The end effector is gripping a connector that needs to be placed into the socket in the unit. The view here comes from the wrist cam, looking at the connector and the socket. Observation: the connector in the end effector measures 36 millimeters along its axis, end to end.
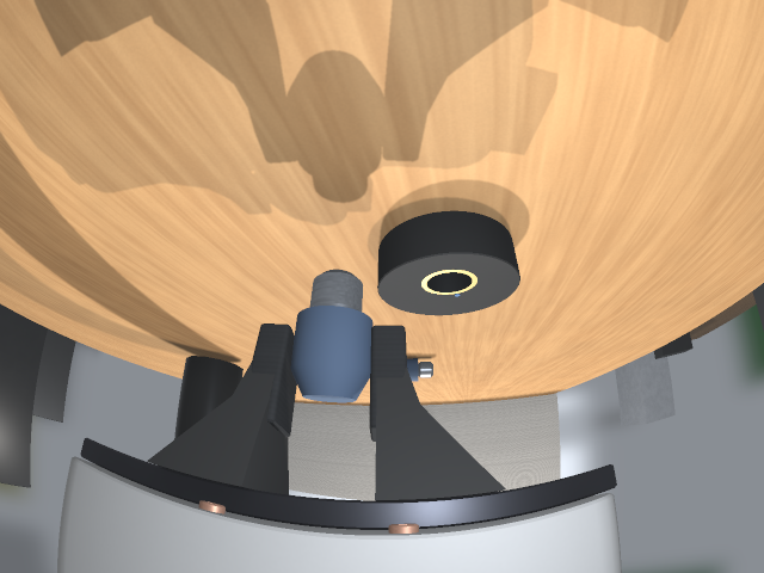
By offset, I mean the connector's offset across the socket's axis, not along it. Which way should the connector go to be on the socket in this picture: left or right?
right

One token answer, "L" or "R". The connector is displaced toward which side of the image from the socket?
L

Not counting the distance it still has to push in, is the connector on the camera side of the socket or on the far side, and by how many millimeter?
On the camera side, 11.0 mm.

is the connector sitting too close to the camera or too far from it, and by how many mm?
too close to the camera, 11.0 mm

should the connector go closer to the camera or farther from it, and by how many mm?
farther from the camera, 11.0 mm

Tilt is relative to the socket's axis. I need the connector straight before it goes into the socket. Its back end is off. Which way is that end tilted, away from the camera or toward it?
Toward the camera.

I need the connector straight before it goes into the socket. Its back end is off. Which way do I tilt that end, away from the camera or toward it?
Away from the camera.
